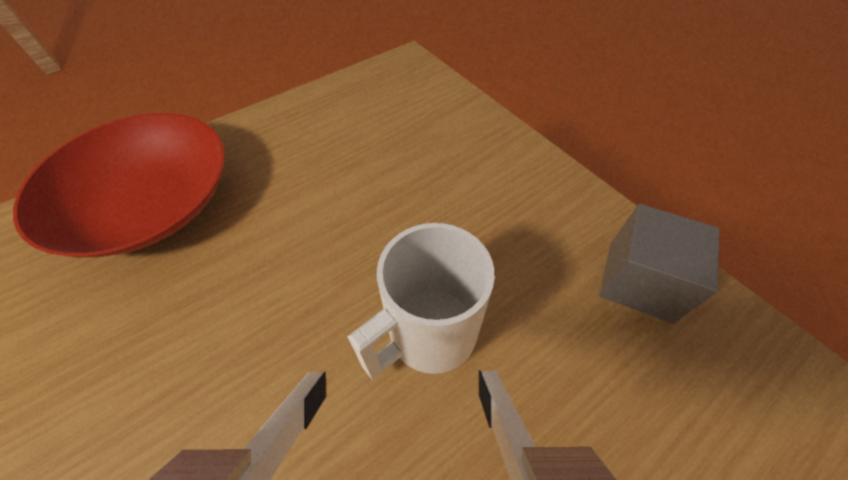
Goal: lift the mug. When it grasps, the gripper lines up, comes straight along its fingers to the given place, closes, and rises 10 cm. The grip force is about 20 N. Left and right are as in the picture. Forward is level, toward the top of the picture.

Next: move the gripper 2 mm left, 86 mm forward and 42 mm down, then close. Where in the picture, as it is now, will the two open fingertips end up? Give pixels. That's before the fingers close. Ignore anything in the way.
(357, 258) and (456, 257)

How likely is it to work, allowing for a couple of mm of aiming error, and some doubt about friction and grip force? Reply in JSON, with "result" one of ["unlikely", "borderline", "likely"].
{"result": "likely"}

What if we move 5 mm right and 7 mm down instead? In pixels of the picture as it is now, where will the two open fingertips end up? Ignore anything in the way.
(341, 388) and (487, 387)

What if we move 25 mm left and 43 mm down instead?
(294, 405) and (418, 404)
